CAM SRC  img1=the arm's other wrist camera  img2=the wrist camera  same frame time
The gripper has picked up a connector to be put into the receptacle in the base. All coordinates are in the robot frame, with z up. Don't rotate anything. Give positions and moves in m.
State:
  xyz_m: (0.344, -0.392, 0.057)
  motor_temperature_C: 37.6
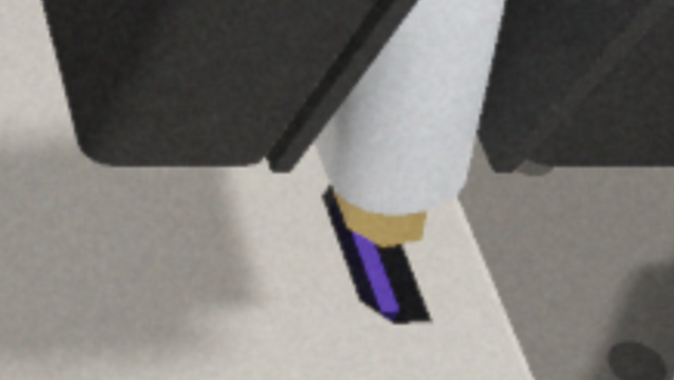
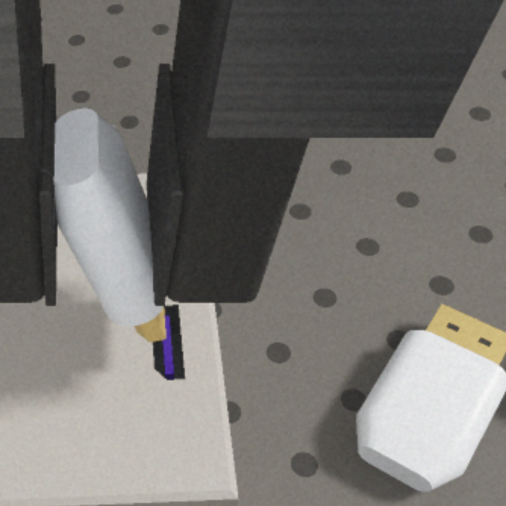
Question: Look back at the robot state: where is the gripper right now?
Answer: (0.344, -0.392, 0.057)
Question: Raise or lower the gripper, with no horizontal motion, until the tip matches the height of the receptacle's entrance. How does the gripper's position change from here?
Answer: (0.000, 0.000, -0.007)
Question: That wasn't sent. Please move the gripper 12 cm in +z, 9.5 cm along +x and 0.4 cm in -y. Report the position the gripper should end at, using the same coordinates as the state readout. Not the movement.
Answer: (0.439, -0.396, 0.177)
